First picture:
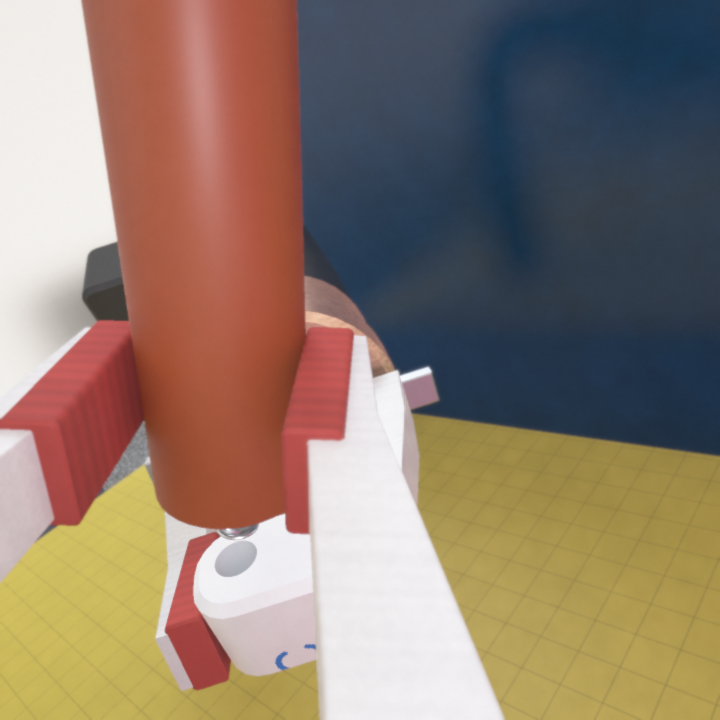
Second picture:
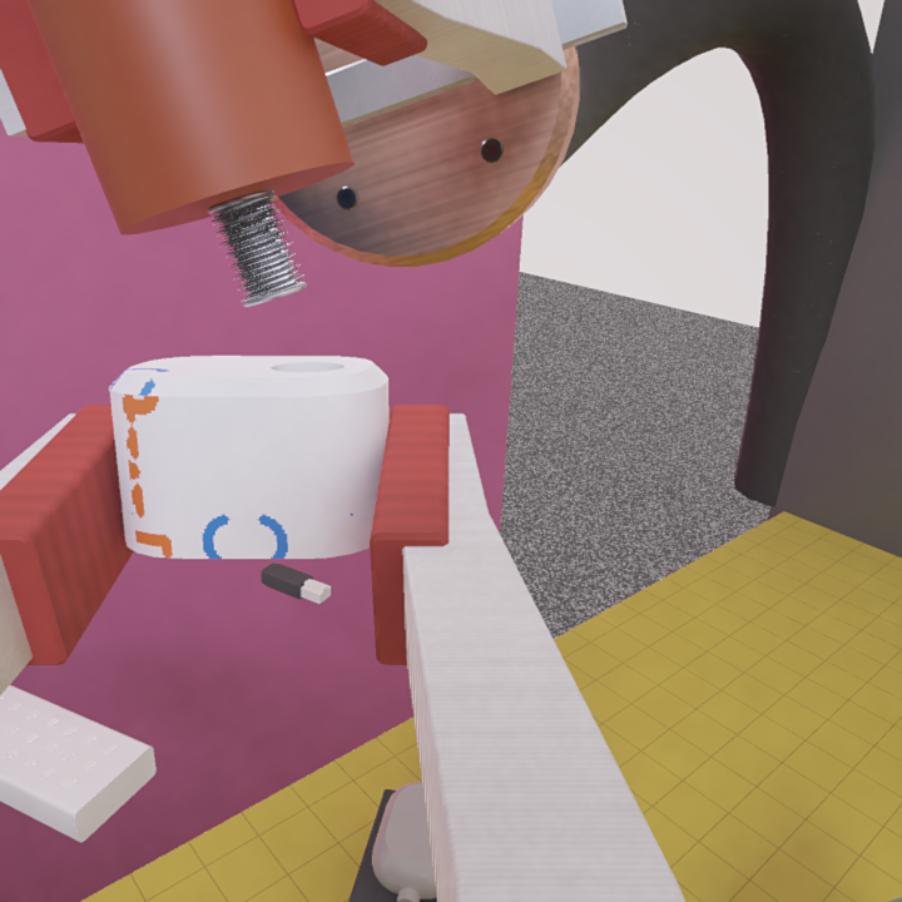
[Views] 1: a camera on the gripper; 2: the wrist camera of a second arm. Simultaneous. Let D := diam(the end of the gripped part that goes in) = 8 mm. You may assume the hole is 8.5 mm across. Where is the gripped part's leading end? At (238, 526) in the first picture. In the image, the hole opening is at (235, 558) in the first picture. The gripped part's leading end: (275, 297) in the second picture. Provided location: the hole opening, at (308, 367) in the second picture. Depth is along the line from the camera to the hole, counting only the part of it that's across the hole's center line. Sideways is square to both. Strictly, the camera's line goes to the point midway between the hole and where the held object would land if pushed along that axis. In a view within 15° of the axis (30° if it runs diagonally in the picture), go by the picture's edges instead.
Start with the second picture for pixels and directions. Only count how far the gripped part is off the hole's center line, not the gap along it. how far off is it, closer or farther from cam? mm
farther, 1 mm

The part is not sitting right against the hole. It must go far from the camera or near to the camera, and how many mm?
Near to the camera, by 1 mm.

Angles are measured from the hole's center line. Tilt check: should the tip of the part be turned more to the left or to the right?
left

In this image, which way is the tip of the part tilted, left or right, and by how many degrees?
Right, 17 degrees
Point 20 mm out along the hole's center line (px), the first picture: (194, 483)
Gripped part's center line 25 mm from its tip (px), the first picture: (227, 409)
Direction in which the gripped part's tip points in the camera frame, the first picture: [-0.02, 0.89, 0.45]
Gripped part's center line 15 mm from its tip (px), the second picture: (227, 163)
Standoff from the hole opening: 8 mm
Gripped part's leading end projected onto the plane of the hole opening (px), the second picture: (279, 366)
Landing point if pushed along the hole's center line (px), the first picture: (253, 554)

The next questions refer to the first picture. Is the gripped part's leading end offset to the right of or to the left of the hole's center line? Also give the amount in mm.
Right, 3 mm

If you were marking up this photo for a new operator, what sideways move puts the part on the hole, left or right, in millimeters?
Left, 3 mm

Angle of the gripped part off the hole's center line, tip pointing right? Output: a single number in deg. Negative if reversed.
-17

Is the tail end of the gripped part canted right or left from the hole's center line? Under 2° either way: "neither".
Right
